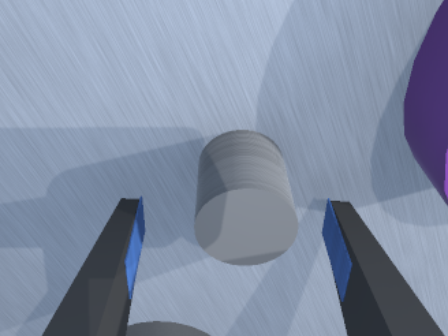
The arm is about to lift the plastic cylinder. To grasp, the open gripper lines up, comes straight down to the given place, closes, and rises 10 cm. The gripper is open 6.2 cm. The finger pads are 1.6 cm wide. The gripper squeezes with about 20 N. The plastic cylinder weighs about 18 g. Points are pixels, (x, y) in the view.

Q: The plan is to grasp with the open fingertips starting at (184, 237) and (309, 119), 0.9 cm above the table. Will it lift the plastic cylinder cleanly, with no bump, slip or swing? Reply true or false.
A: true
